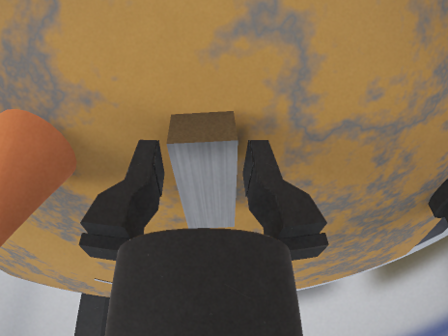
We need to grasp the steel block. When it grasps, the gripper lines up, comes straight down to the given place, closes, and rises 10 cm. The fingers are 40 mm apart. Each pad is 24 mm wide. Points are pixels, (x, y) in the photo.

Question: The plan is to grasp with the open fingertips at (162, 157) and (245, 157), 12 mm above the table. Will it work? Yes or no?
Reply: Yes
